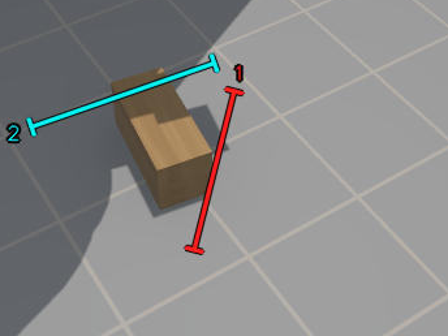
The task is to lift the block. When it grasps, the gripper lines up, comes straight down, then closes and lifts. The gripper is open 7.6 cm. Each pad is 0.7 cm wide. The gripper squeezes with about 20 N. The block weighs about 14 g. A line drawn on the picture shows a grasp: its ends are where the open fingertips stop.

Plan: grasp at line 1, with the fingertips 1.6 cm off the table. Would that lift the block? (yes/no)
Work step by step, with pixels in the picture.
Open fingertips: (194, 249) and (234, 91)
Way in: clear.
The fingers overlap it by 0.7 cm from their tips.
They meet a corner or a slope.
That's too steep for friction to hold.
Answer: no
